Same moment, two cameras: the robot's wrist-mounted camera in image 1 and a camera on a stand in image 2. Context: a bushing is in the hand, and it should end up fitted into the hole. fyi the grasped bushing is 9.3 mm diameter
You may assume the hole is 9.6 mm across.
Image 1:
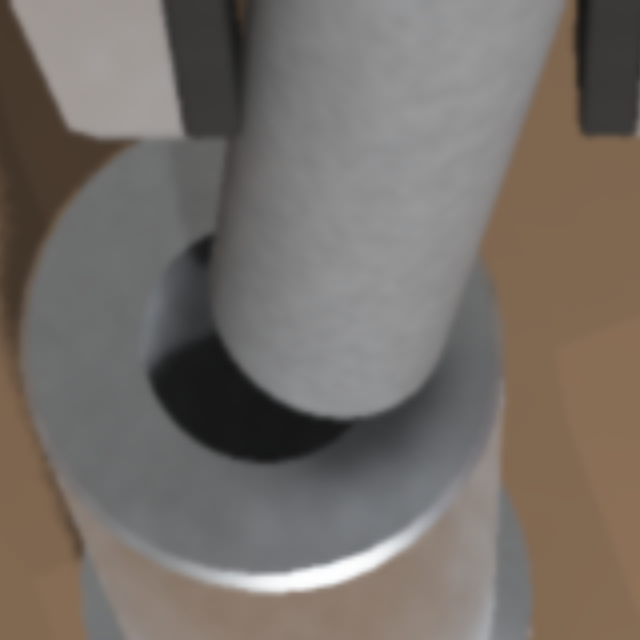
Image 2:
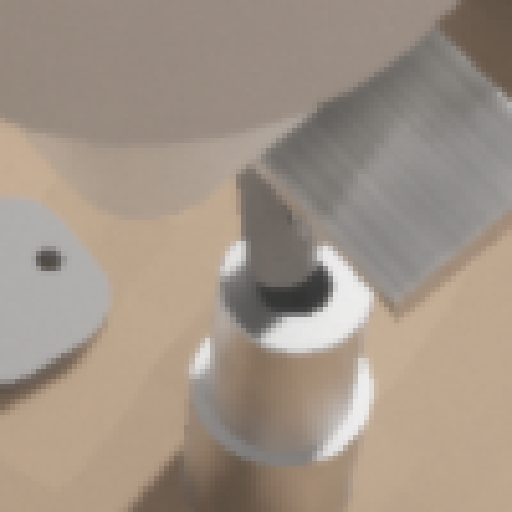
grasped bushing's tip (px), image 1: (330, 297)
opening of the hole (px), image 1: (262, 343)
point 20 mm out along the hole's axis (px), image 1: (204, 19)
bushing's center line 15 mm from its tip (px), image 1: (390, 51)
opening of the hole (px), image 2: (296, 284)
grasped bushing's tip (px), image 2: (281, 257)
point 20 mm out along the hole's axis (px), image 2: (308, 200)
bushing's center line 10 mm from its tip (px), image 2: (277, 206)
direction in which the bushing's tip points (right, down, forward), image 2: [0.12, 0.59, 0.80]
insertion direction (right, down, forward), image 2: [-0.01, 0.47, 0.88]
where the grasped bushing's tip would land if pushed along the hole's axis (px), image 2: (279, 270)
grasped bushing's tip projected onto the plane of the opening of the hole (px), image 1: (334, 336)
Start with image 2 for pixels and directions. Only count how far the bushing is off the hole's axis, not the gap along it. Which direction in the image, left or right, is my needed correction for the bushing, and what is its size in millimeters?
Right, 2 mm
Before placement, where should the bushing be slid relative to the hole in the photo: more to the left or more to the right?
It should be slid more to the right.
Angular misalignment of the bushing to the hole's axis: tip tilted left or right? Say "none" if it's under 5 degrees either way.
right
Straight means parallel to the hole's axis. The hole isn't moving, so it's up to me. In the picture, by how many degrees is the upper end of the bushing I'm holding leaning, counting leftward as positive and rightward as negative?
8°
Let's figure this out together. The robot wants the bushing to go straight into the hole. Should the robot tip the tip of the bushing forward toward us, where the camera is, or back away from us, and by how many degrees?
Back away from us, 7 degrees.
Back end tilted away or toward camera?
away
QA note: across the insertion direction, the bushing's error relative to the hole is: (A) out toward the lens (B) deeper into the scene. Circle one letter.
B
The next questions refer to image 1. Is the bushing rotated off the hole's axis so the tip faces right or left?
left
